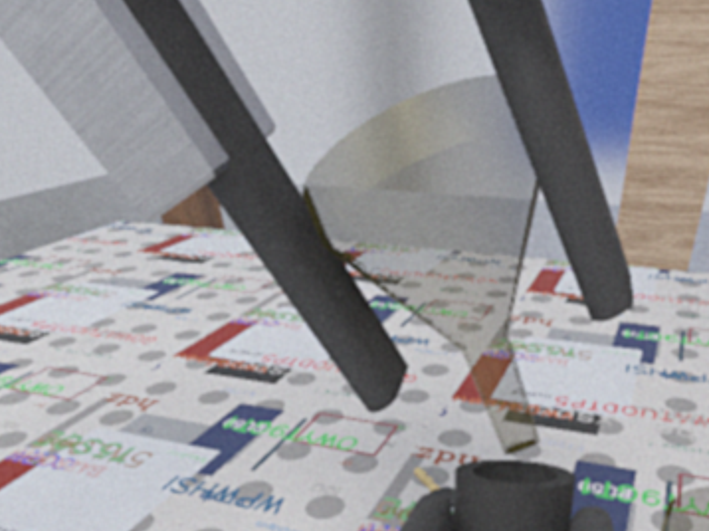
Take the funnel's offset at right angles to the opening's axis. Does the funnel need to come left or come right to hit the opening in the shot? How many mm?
Left, 1.4 mm
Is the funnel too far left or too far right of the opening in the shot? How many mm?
Right, 1.4 mm
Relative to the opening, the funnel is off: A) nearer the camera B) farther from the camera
B
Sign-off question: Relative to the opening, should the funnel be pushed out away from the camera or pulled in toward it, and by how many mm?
In toward the camera, 4.9 mm
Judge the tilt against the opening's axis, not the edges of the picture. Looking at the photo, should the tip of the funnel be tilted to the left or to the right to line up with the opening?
To the left.
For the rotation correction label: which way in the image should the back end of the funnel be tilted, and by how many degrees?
Right, 23.7°
